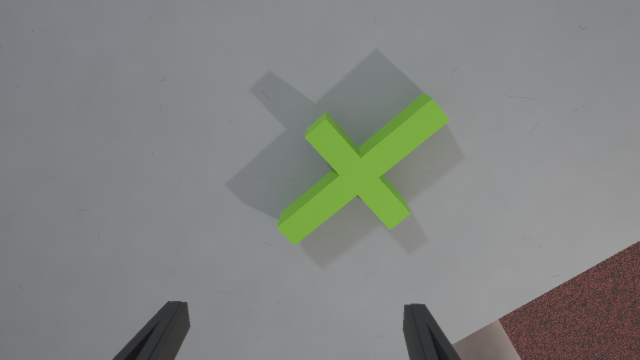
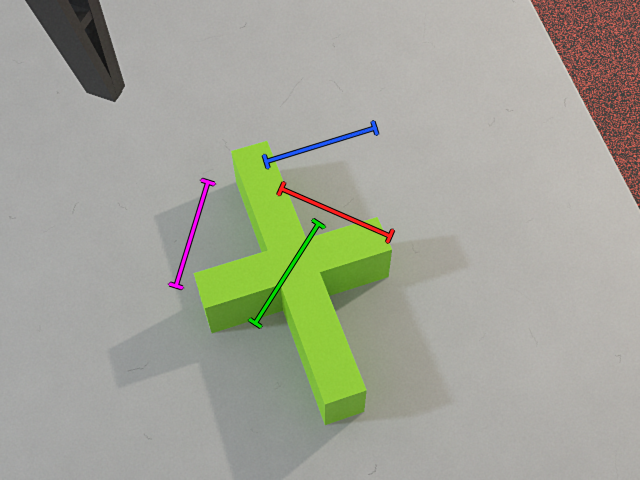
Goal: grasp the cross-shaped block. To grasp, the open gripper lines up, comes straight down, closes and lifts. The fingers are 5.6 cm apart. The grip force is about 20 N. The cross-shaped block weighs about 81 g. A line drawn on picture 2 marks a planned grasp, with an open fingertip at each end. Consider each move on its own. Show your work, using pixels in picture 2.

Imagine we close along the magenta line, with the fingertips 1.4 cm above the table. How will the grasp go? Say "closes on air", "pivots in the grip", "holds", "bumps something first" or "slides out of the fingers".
Open fingertips: (176, 285) and (207, 182)
Way in: clear.
Between the pads: nothing. They close 0.5 cm to the side of it.
Answer: closes on air

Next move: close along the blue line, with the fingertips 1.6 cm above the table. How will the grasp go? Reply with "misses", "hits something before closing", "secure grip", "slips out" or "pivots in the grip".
Open fingertips: (266, 161) and (374, 127)
Way in: a finger hits the cross-shaped block at (264, 156).
Answer: hits something before closing
